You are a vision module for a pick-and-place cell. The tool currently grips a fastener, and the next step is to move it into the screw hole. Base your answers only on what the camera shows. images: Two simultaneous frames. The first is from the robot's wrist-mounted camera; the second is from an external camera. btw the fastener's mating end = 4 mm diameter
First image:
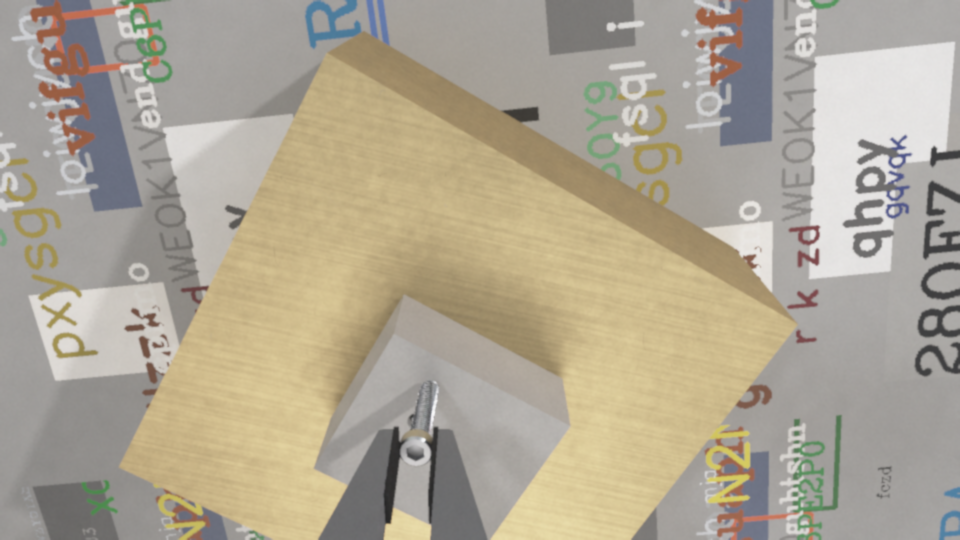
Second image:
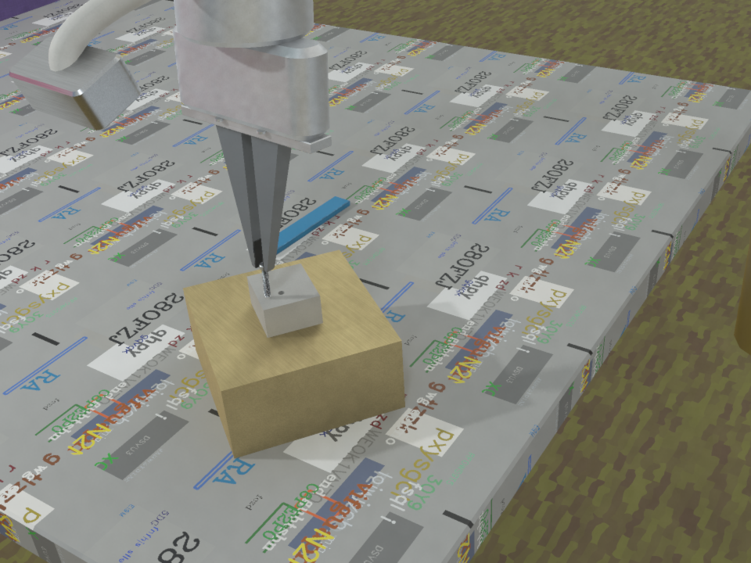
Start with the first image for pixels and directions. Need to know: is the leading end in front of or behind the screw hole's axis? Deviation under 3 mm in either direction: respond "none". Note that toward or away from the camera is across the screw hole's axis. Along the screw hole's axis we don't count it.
in front
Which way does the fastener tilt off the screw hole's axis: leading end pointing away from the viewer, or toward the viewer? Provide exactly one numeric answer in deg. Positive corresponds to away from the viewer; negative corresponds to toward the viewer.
0
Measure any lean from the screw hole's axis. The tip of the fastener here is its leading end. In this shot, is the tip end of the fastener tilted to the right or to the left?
It's tilted to the right.
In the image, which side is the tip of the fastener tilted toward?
Right
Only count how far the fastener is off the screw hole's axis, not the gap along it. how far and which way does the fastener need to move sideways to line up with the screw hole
1.5 mm left
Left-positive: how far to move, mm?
1.5 mm
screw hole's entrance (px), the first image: (417, 421)
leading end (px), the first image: (429, 388)
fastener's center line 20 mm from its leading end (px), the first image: (418, 440)
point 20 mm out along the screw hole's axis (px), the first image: (408, 476)
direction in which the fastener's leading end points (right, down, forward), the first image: [0.05, -0.35, 0.94]
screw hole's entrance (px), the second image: (281, 292)
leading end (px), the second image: (267, 295)
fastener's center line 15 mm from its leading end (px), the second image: (265, 275)
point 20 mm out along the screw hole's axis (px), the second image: (277, 266)
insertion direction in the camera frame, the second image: [0.05, 0.83, 0.55]
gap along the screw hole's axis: 1.8 mm
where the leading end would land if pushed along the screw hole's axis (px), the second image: (268, 297)
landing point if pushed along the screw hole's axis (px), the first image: (430, 384)
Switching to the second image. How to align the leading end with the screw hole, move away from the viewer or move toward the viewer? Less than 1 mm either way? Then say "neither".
away
